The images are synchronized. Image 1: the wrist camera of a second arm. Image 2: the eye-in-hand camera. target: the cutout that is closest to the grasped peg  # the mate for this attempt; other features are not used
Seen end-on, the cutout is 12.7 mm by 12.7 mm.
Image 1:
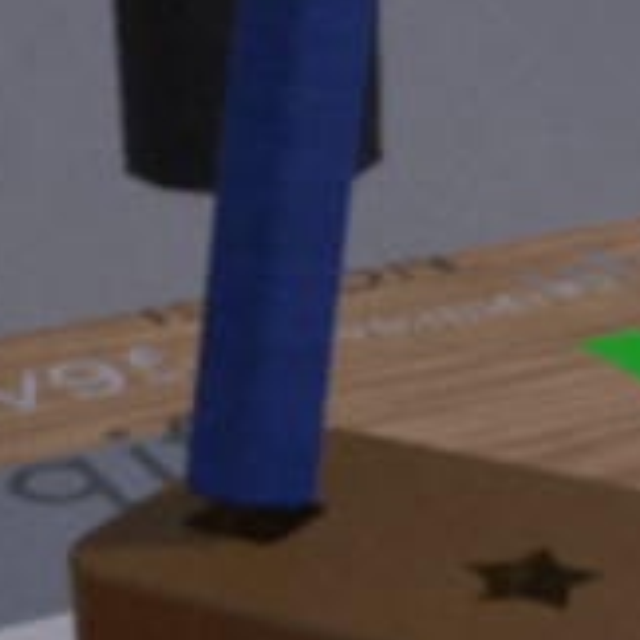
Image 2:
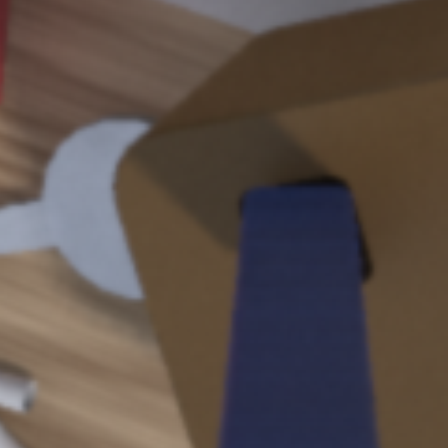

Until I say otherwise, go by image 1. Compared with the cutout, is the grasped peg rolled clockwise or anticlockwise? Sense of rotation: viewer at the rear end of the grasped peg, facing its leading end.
clockwise

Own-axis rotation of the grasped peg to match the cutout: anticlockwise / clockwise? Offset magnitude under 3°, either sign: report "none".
anticlockwise

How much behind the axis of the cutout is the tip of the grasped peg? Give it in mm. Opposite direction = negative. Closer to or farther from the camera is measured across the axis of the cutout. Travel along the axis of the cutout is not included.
0

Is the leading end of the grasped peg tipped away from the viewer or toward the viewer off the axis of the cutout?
toward

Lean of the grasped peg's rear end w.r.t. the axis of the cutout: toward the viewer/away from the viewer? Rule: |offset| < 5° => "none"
away

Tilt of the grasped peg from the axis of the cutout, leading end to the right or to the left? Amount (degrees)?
left, 9°

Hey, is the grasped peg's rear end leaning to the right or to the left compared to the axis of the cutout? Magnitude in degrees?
right, 9°

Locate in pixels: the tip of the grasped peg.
(248,499)

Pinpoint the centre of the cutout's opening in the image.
(255,515)

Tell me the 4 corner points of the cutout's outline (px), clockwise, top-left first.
(175,525), (240,485), (334,506), (271,548)

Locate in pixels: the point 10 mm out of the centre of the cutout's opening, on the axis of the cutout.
(250,432)

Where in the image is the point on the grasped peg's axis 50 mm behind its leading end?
(300,44)

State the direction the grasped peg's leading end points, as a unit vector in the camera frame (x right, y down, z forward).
[-0.12, 0.97, 0.19]

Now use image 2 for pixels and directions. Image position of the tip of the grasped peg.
(298,236)

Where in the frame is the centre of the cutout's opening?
(305,237)

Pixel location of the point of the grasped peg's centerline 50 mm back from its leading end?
(298,432)

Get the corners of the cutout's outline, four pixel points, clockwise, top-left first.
(233,191), (346,171), (377,282), (265,300)

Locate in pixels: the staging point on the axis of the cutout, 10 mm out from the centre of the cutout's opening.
(278,273)

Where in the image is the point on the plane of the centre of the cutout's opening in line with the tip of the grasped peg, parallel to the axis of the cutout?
(303,230)

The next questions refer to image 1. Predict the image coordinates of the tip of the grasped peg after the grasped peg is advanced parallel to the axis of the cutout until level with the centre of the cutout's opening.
(249,514)
